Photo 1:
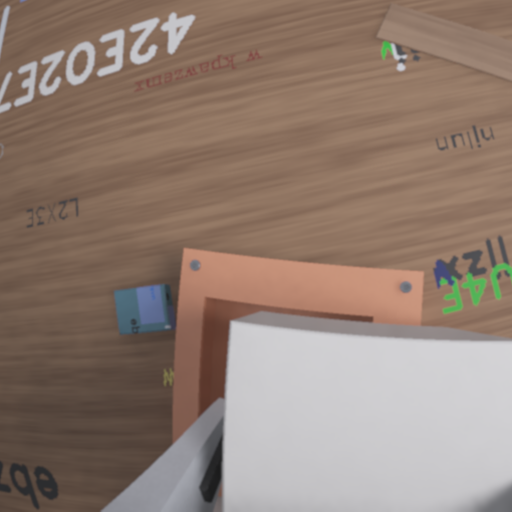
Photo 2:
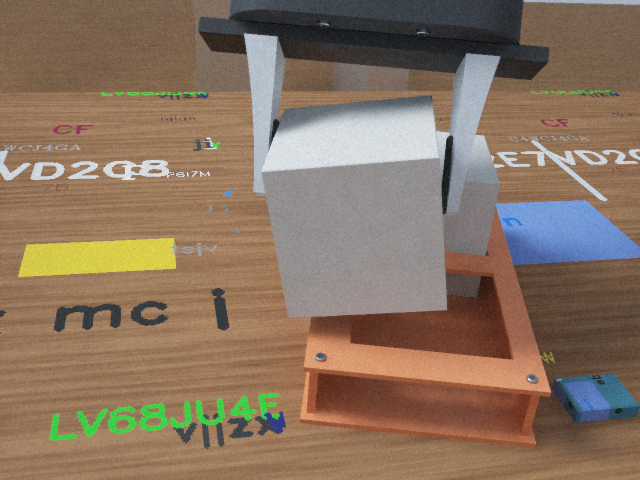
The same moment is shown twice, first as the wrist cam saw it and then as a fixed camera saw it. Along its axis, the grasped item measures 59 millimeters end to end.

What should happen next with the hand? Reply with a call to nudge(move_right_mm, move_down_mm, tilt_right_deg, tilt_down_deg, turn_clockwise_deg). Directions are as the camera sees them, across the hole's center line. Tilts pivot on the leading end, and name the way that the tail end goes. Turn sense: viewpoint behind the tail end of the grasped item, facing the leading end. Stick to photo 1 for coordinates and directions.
nudge(-24.5, -1.5, -11, 1, -1)
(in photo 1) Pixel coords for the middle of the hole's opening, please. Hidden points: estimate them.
x=279, y=393
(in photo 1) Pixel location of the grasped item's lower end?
x=349, y=411
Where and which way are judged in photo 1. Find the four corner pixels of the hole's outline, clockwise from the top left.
x=204, y=296, x=373, y=316, x=364, y=482, x=197, y=456
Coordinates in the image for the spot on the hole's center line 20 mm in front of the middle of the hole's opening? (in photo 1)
x=263, y=406
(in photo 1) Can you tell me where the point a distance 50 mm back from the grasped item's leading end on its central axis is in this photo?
x=371, y=467
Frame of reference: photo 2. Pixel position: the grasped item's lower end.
x=369, y=271
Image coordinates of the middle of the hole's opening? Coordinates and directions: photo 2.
x=427, y=305
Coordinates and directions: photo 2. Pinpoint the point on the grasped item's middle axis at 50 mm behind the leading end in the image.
x=355, y=153
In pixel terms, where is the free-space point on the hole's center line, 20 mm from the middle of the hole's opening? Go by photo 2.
x=435, y=262
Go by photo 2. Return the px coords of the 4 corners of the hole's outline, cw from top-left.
x=356, y=259, x=493, y=273, x=514, y=359, x=350, y=343
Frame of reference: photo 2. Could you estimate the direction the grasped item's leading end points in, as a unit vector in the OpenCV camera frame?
[0.13, 0.86, 0.50]
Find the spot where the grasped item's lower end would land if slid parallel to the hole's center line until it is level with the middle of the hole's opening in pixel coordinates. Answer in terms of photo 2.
x=365, y=299
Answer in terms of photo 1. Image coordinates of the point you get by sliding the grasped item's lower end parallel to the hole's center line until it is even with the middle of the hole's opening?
x=353, y=402
